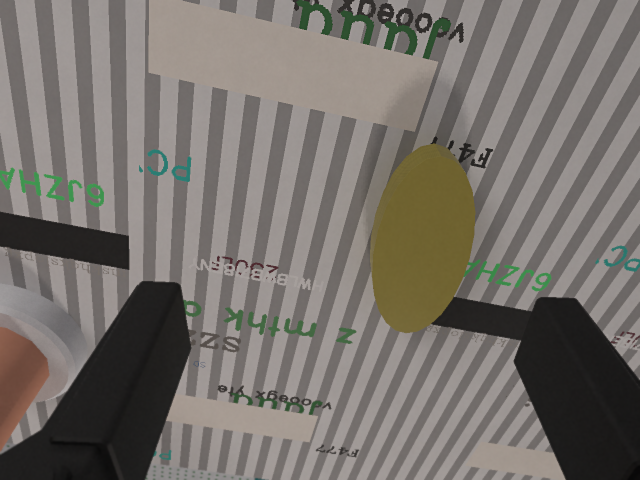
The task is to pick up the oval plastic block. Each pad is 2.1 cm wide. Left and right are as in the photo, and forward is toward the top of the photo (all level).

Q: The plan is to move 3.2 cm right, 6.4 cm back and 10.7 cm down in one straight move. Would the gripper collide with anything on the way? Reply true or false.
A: false

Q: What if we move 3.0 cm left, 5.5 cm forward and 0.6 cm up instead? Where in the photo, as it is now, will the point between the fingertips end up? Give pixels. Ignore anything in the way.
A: [207, 119]

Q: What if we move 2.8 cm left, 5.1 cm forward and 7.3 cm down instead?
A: [269, 58]

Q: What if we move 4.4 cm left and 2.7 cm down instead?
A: [208, 261]

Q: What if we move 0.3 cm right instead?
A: [365, 324]

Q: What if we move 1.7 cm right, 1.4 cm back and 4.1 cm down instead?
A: [397, 273]

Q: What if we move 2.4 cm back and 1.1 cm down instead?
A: [350, 357]

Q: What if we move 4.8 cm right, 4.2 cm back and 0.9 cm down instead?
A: [495, 403]
